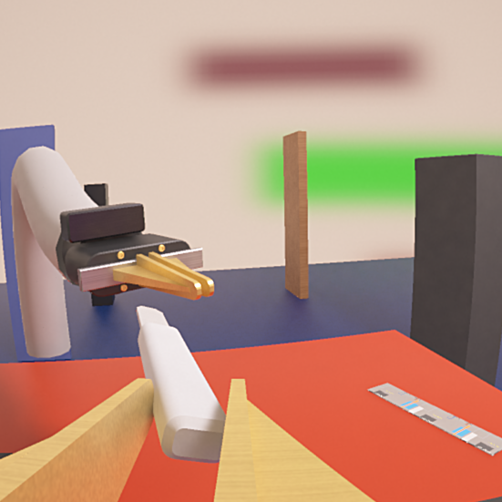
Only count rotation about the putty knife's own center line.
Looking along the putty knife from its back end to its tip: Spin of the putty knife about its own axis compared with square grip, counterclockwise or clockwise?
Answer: Clockwise
